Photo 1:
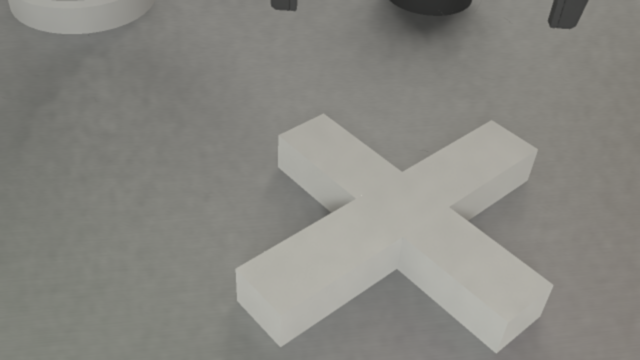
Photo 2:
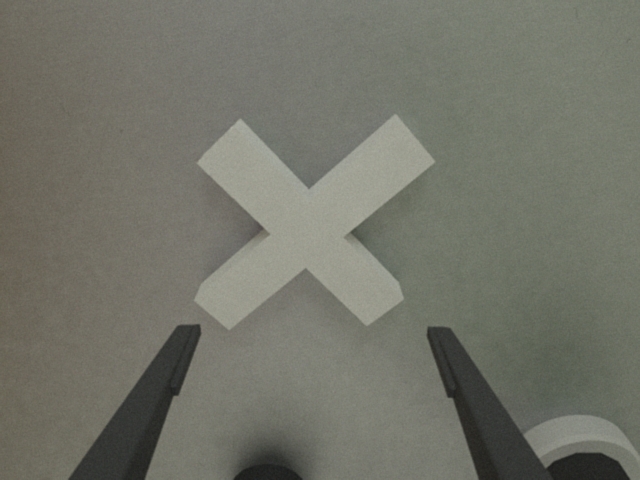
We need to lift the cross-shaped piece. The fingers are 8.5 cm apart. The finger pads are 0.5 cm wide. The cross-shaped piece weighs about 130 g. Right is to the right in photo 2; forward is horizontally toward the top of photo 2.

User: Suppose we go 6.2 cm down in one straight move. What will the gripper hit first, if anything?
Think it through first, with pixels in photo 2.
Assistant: Path of the gripper's tip: (314, 329) to (315, 256)
Height above the table: 10.8 cm to 4.6 cm
Nothing is in the way.
Answer: Nothing
